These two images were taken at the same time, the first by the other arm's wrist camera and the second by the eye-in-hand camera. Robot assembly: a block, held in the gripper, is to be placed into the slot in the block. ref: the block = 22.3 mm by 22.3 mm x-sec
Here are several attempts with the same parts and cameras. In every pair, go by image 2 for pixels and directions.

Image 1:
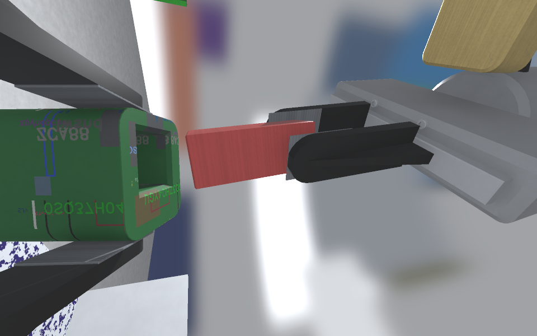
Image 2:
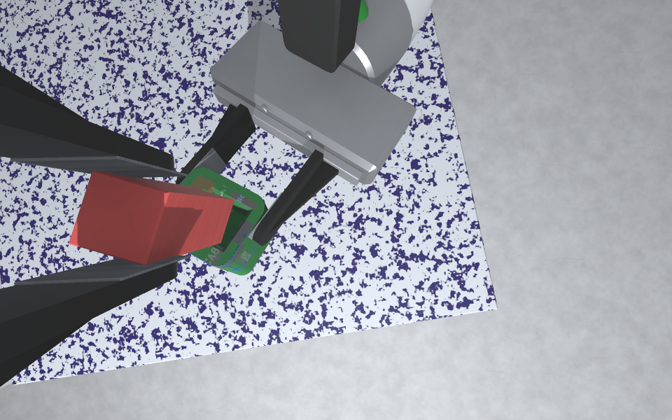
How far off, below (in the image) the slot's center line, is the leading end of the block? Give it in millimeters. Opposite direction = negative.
2.5

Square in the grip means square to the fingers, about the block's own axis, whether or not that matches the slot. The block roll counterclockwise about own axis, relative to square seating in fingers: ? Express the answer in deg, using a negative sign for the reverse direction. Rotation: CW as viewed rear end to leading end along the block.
-19

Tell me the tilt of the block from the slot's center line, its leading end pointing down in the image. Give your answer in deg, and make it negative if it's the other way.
-19
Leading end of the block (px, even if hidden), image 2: [206, 214]
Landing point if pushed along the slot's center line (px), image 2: [216, 222]

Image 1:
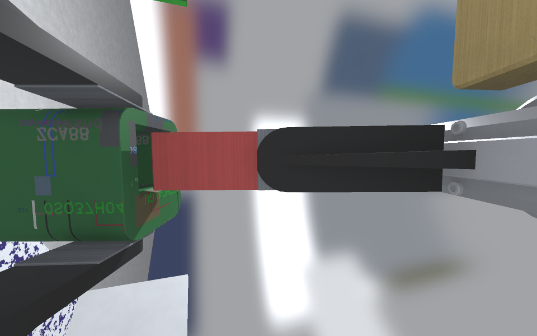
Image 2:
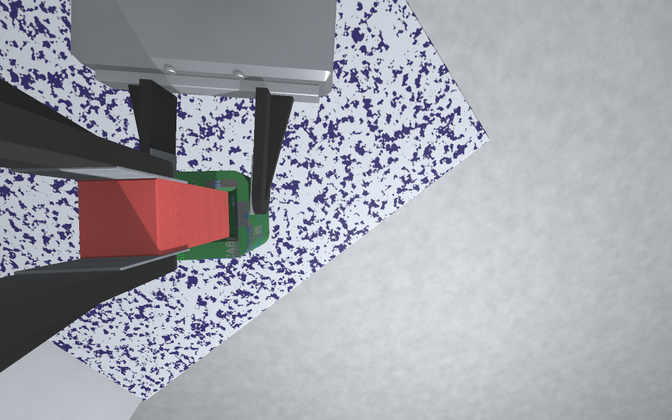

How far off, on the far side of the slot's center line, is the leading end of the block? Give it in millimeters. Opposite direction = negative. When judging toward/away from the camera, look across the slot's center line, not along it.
0.3

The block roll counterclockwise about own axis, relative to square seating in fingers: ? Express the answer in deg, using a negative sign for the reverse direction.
0

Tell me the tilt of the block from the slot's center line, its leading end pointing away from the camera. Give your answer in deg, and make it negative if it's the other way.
0
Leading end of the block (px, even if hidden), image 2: [206, 215]
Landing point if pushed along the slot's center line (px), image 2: [209, 214]

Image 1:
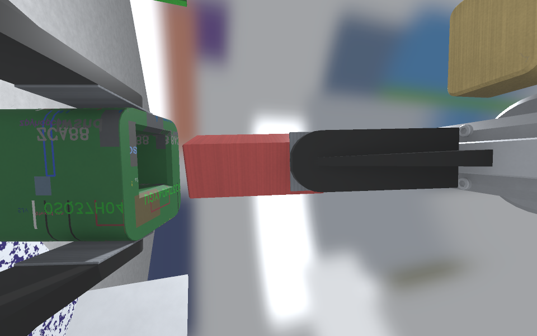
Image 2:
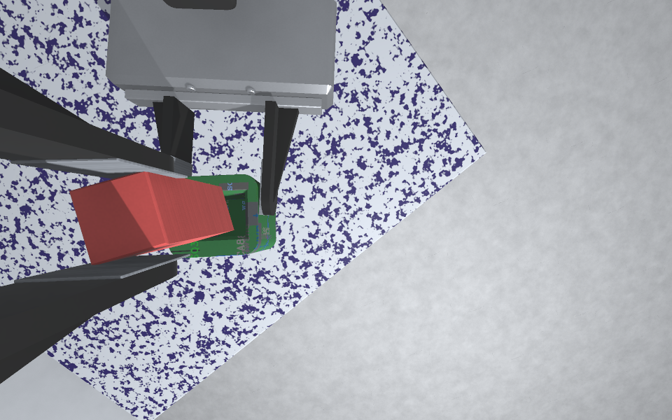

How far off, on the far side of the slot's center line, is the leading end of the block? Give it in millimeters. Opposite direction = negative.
1.8

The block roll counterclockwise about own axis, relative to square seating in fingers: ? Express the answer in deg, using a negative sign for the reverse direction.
14

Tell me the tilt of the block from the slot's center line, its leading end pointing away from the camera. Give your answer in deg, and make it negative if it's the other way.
2
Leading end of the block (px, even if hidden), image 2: [206, 214]
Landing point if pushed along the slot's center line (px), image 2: [218, 216]

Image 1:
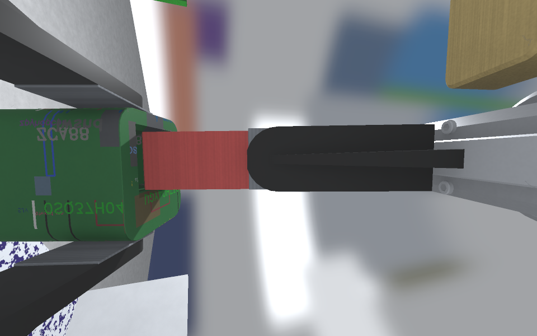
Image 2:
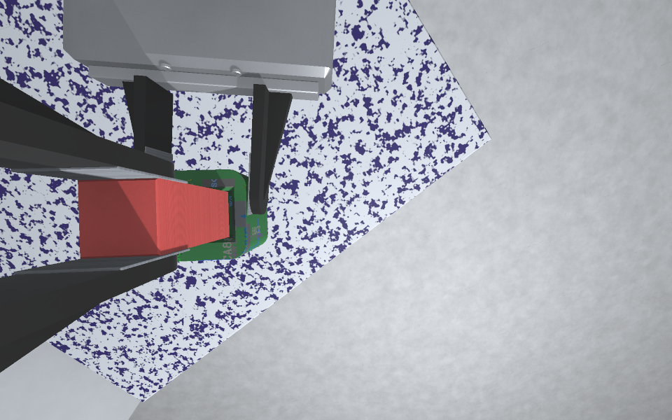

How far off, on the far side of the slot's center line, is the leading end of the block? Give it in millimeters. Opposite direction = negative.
0.0

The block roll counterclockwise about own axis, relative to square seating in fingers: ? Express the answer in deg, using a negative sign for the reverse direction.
0

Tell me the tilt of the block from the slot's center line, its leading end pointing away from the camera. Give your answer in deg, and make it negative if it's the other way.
0
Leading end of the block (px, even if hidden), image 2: [206, 215]
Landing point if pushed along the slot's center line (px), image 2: [206, 215]

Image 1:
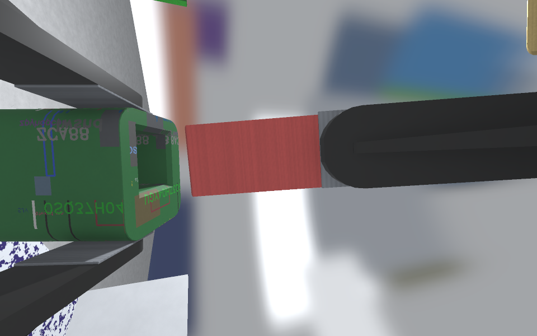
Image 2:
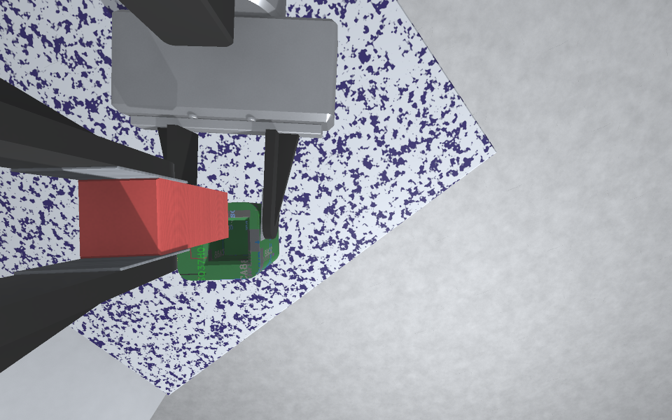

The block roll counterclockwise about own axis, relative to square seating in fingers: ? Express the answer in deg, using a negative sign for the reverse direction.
0

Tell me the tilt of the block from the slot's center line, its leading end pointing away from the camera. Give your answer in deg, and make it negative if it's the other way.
4
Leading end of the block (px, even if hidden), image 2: [205, 215]
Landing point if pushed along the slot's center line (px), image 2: [225, 214]
